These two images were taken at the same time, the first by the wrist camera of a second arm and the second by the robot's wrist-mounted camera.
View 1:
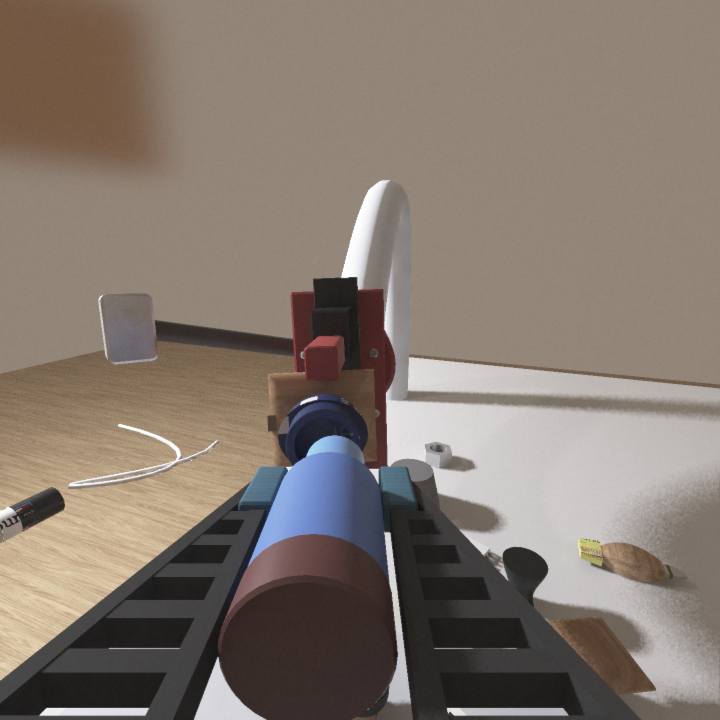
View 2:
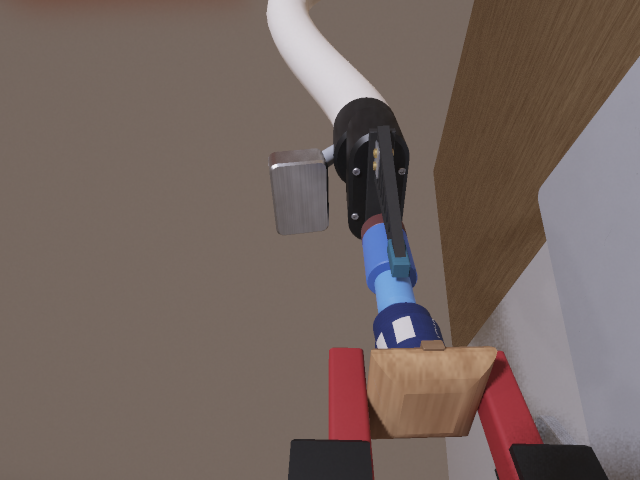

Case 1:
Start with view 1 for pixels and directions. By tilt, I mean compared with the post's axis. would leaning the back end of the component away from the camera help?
no

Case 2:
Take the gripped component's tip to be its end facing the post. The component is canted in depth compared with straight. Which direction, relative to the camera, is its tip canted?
Toward the camera

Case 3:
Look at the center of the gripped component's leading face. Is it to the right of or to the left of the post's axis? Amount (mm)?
4.6 mm left

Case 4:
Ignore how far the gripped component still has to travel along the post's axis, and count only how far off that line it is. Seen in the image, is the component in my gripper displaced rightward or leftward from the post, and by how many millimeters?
Leftward, 4.6 mm

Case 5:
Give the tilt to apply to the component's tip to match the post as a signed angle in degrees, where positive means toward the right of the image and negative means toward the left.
-4°

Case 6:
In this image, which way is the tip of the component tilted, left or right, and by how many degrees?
Right, 4 degrees
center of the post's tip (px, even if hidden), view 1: (335, 460)
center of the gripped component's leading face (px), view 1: (323, 445)
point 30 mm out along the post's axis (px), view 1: (340, 425)
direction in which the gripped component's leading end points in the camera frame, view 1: [0.09, 0.12, -0.99]
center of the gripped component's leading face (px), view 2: (401, 324)
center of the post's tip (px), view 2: (398, 313)
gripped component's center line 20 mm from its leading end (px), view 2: (414, 363)
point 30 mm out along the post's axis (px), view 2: (409, 373)
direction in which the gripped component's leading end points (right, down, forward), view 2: [-0.03, -0.52, 0.86]
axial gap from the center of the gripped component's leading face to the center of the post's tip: 10.4 mm
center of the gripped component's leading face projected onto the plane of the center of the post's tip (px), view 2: (398, 305)
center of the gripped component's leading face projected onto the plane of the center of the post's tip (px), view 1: (320, 459)

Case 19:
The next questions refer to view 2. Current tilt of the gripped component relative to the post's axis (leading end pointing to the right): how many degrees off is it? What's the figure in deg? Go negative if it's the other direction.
-5

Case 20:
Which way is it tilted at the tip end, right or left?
left
